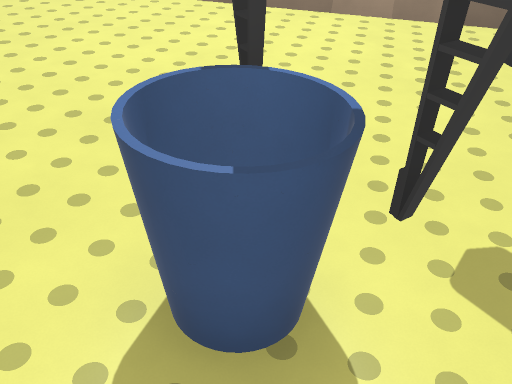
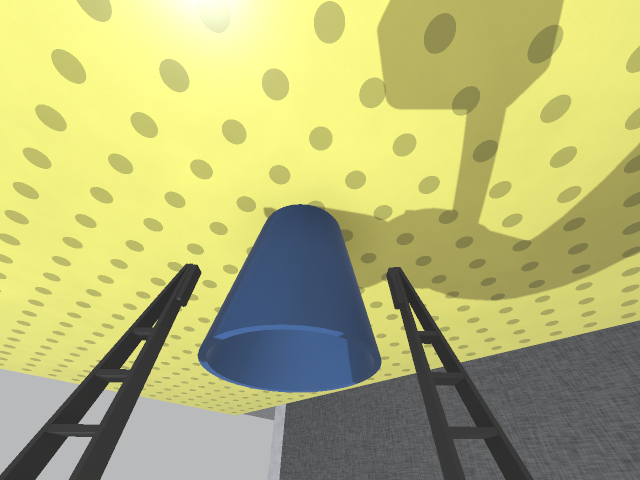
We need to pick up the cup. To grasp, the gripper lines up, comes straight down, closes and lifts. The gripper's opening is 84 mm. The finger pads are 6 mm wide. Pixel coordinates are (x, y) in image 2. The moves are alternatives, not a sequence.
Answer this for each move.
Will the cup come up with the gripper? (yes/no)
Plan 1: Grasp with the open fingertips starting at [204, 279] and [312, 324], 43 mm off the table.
no
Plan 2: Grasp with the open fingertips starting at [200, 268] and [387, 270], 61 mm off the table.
no
